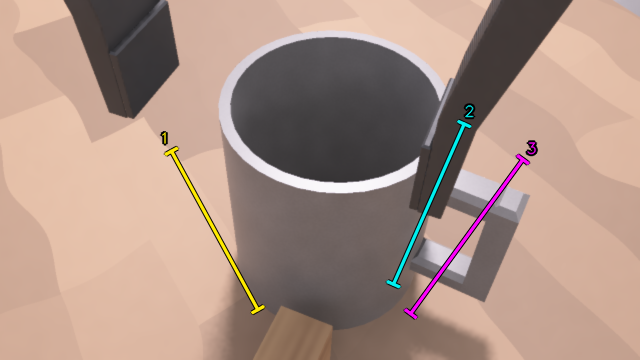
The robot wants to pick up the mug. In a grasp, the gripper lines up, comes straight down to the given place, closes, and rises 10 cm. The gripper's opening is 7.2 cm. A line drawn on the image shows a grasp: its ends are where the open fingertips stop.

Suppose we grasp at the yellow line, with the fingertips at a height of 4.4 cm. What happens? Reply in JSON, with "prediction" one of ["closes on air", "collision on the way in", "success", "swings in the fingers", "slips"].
{"prediction": "slips"}
